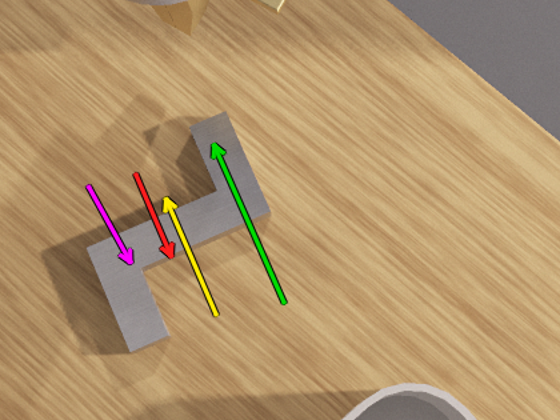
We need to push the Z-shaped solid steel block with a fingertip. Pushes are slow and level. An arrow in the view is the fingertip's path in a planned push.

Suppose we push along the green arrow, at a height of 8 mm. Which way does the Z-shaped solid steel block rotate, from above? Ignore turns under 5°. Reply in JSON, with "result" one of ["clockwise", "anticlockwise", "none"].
{"result": "anticlockwise"}
